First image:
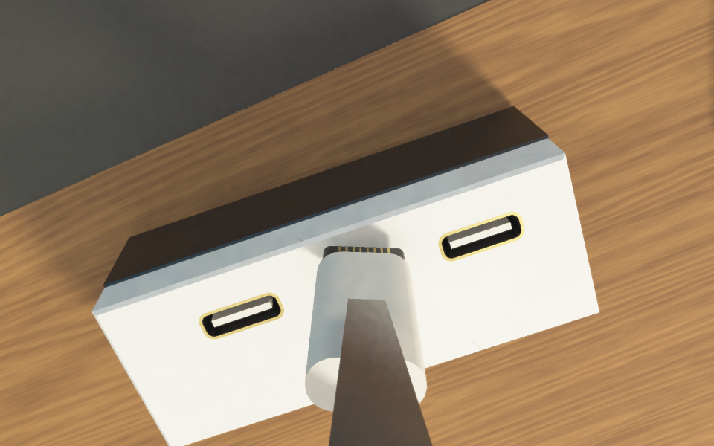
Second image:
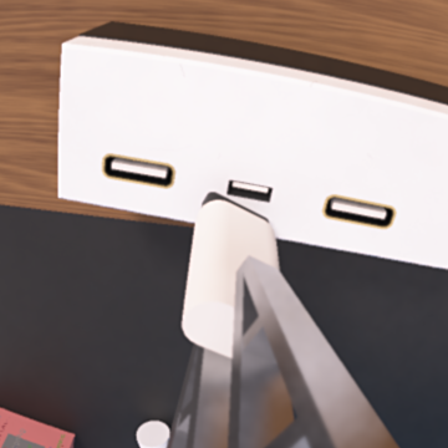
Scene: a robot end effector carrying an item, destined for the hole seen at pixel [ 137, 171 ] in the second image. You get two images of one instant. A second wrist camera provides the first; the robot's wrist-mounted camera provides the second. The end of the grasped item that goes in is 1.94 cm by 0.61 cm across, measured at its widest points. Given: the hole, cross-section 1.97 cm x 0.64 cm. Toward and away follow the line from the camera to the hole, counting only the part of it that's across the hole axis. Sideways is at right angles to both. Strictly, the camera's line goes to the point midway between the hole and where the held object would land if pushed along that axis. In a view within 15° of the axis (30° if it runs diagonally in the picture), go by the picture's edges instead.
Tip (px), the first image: [363, 257]
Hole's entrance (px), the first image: [481, 236]
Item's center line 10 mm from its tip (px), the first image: [363, 278]
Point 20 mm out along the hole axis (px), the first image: [503, 274]
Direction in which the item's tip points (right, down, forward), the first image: [0.00, -0.42, 0.91]
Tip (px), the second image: [235, 213]
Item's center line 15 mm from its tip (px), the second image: [235, 242]
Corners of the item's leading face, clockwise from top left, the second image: [210, 188], [271, 219], [260, 236], [199, 206]
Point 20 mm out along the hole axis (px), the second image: [117, 203]
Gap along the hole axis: 3 mm
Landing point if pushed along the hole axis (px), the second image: [236, 208]
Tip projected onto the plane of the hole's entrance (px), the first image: [362, 253]
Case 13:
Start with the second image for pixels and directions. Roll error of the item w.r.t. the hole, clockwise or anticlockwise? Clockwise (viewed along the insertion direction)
Clockwise
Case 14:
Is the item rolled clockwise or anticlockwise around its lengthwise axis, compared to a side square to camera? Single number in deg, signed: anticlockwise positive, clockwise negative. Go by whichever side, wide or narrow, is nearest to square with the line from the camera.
-30
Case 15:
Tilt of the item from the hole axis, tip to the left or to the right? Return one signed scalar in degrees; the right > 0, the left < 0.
-4
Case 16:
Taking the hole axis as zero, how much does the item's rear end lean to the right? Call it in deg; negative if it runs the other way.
4
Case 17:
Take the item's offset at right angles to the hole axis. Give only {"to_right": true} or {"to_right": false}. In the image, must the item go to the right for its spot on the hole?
{"to_right": false}
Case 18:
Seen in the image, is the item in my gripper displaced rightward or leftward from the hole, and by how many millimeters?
Rightward, 29 mm
